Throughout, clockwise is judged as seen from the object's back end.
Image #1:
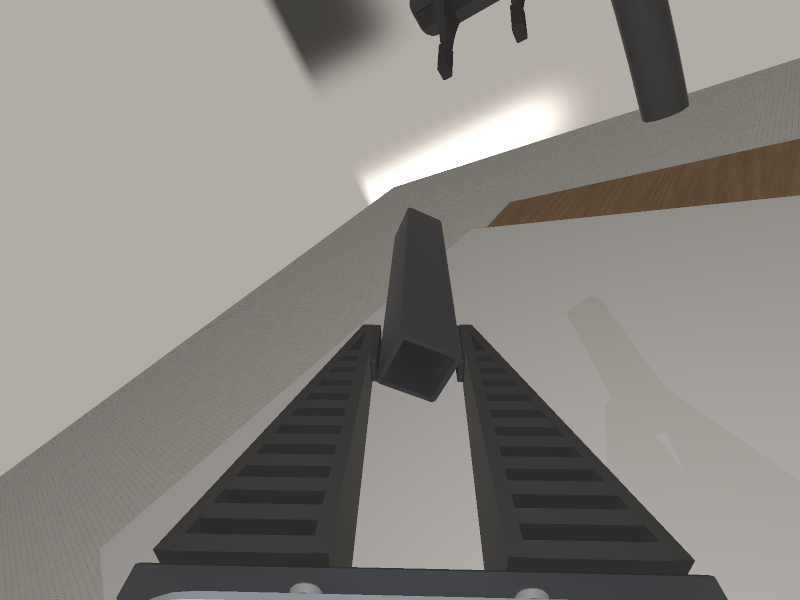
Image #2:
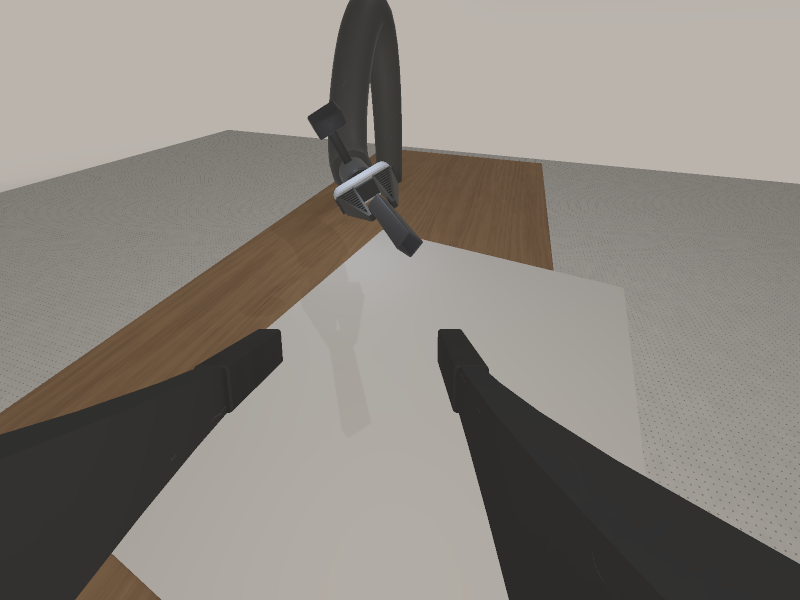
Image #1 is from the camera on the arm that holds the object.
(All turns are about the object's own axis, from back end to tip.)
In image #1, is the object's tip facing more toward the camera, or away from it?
Away
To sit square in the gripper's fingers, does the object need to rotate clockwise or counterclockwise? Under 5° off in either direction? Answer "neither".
Counterclockwise
